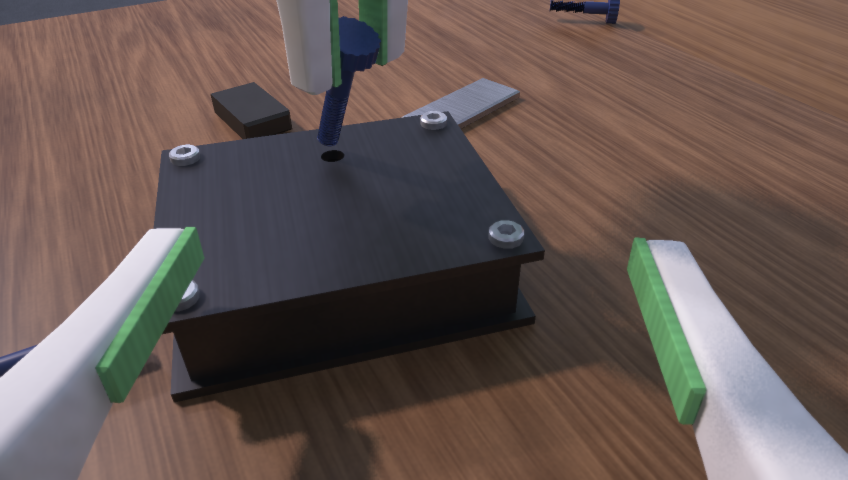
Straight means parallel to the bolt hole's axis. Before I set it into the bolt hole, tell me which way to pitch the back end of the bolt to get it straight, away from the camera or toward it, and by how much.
Away from the camera by 17.2°
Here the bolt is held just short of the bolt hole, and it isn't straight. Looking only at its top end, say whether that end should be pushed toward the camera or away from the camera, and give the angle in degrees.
Away from the camera, 17.2°
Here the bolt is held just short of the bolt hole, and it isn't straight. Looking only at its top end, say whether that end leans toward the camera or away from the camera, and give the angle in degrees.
Toward the camera, 17.2°
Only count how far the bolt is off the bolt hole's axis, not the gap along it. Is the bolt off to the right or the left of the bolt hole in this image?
The left
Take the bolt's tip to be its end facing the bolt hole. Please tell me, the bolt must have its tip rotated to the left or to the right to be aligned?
To the right.
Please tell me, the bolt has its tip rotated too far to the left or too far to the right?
Too far to the left.
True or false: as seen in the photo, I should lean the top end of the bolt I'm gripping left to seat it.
True
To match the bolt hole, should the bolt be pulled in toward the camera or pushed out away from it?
Pulled in
